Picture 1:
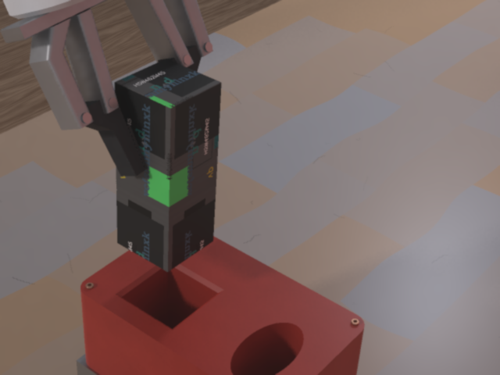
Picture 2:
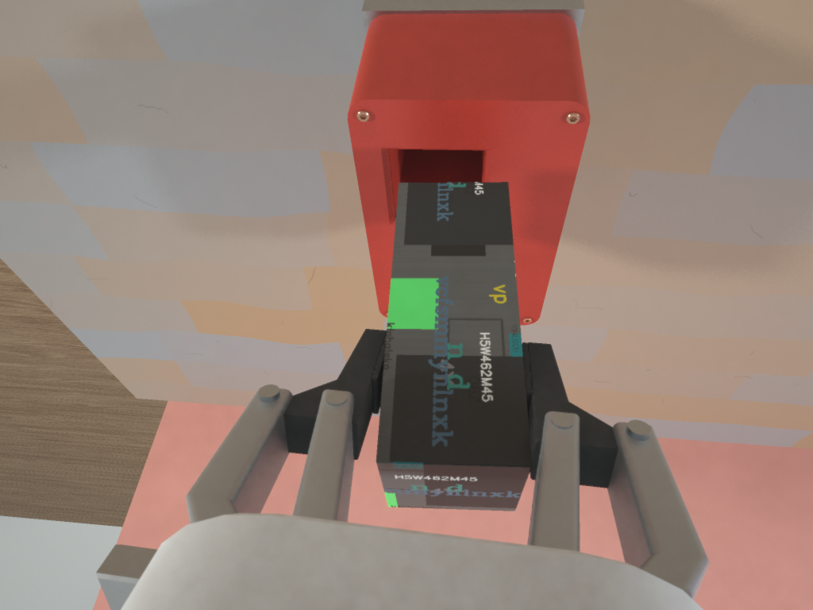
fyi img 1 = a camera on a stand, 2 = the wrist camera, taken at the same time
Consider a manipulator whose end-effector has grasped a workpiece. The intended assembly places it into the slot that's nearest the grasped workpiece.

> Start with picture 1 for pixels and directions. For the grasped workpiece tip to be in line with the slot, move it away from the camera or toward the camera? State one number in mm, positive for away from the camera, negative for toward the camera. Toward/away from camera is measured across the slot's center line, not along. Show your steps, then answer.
Picture 1: leading end at [165, 242], slot at [170, 292]
Picture 2: leading end at [452, 220], slot at [437, 190]
Let g be the gap along the axis, d the offset away from picture 1's camera, and s the offset to the right in picture 1
s ≈ -2.0 mm
In picture 1 it looks 23.7 mm out along the axis: 0.74 g + 0.67 d = 23.7
In picture 2 it looks 9.0 mm out along the axis: 0.69 g - 0.53 d + 0.5 s = 9.0
Solving: g = 22.5 mm, d = 10.5 mm
Final answer: -10.5
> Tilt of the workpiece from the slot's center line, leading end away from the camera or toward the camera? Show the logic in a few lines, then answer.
If it were straight, the workpiece would be seen about 51° from end-on
It's seen about 53° from end-on
Its back end leans 53 - 51 = 2° away from the camera, so its leading end points toward the camera
Final answer: Toward
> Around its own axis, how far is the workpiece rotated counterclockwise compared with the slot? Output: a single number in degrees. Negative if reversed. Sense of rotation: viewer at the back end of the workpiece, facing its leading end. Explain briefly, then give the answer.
Across its leading end, its midline runs from [141, 228] to [191, 256]
Matched to the slot, that would run from [141, 228] to [191, 256]
So it's rolled about 0°
Final answer: 0
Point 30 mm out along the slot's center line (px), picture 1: [169, 244]
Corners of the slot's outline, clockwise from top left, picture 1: [121, 294], [167, 260], [218, 290], [172, 326]
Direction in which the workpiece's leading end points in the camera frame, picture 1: [-0.06, 0.83, 0.55]
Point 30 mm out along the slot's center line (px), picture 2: [431, 254]
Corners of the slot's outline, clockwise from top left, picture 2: [387, 152], [486, 154], [481, 224], [394, 221]
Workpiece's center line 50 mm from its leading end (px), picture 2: [452, 353]
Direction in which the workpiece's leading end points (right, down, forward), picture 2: [0.05, -0.81, 0.58]
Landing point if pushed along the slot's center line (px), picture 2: [455, 172]
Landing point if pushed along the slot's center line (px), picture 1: [165, 277]
